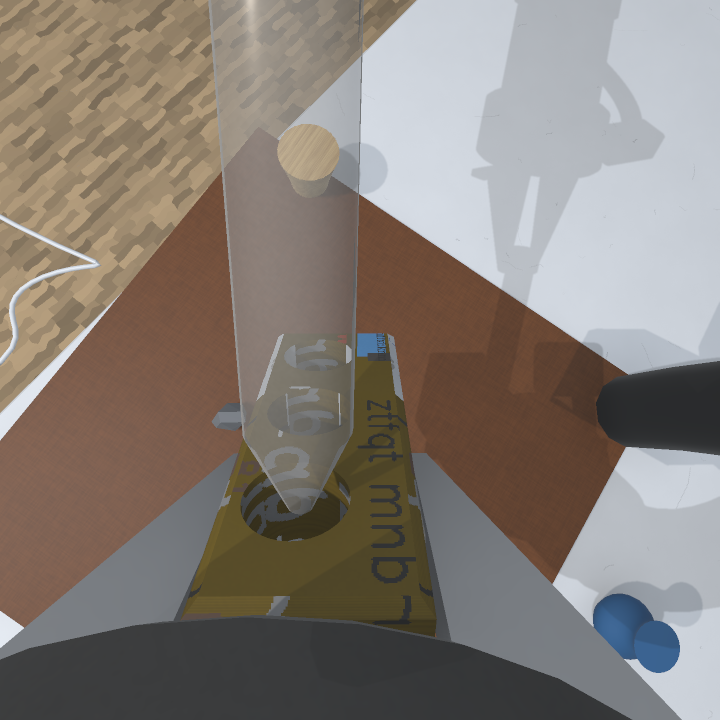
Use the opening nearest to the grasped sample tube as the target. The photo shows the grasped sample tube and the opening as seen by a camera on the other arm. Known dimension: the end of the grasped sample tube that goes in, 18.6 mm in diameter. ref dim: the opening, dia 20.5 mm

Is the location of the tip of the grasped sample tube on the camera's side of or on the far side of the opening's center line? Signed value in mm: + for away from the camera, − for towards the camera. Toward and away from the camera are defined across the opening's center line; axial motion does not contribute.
-2

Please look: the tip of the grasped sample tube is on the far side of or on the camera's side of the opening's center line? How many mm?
2 mm to the camera's side

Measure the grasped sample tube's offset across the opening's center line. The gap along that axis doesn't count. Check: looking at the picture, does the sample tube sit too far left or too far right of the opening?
Too far right

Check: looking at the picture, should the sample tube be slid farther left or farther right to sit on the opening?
Farther left

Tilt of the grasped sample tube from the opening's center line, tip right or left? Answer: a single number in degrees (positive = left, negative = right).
2

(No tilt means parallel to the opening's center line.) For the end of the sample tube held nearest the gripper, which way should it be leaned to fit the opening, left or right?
left

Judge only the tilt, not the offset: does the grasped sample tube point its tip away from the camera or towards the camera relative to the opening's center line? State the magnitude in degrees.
4° towards

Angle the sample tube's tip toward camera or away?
away
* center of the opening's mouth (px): (296, 497)
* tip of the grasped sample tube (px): (300, 505)
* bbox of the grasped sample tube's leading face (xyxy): [287, 497, 313, 514]
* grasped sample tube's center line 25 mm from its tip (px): (297, 383)
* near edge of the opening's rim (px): (299, 540)
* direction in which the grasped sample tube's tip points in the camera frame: [-0.03, 0.92, 0.39]
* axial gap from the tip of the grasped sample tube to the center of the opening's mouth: 0 mm
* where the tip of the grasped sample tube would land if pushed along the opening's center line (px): (300, 506)
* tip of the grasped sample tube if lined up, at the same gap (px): (296, 496)
